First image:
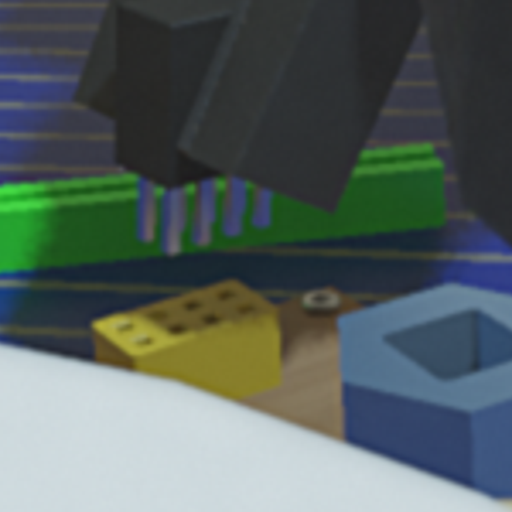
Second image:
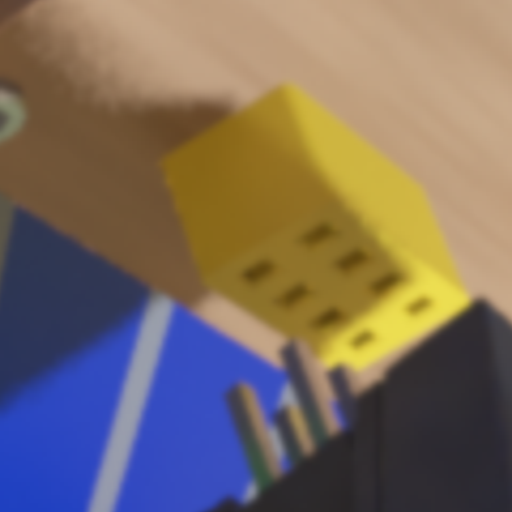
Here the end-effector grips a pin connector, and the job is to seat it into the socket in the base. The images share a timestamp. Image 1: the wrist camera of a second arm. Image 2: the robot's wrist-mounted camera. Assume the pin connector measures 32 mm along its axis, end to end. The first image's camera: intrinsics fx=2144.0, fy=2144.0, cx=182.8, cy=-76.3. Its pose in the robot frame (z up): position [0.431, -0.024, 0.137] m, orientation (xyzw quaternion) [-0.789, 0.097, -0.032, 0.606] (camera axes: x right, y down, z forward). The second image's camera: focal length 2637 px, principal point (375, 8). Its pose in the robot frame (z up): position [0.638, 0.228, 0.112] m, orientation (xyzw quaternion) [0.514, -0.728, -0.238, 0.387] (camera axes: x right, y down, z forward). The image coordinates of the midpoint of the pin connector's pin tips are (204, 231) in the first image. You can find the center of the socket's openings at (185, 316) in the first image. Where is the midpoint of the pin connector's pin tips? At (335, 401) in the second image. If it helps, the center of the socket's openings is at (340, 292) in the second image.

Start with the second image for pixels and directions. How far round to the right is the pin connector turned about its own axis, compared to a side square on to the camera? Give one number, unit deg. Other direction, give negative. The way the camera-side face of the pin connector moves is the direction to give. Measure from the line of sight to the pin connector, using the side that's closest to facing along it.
-28
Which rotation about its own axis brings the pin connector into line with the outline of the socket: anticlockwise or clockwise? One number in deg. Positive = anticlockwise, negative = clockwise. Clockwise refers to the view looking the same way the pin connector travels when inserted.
-8
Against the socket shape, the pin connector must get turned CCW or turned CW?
CW
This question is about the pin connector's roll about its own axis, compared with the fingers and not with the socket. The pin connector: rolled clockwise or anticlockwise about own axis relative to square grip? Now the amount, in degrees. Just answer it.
0°
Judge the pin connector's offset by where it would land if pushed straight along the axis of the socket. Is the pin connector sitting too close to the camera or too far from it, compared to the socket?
Too close
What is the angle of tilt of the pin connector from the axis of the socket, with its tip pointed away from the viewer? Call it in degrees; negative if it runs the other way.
5
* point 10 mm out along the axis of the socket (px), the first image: (180, 245)
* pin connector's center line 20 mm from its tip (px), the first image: (208, 85)
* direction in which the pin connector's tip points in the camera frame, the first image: [-0.02, 0.97, 0.26]
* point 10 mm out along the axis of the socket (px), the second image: (385, 407)
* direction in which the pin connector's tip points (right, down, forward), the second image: [-0.31, -0.69, 0.66]
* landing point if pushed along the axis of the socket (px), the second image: (290, 282)
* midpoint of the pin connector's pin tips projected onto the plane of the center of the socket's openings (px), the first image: (209, 302)
